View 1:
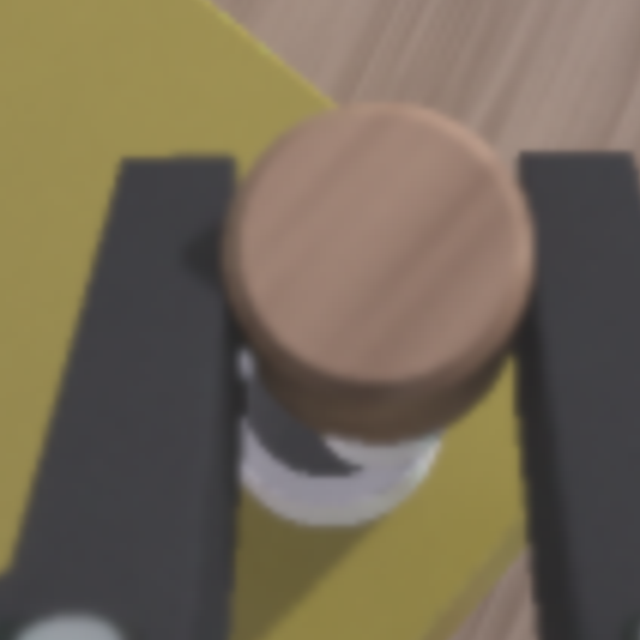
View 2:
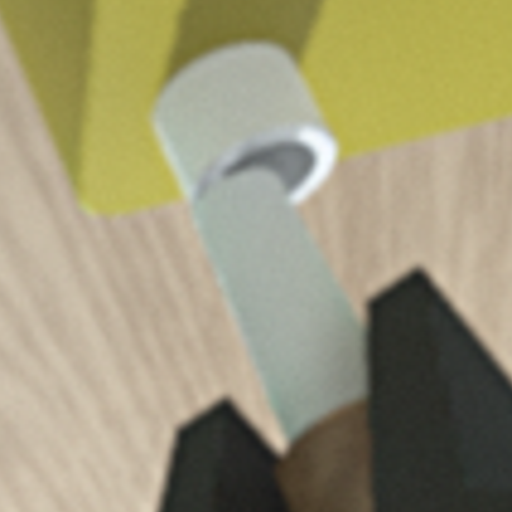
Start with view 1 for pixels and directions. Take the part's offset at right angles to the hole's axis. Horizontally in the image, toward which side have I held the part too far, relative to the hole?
The right.
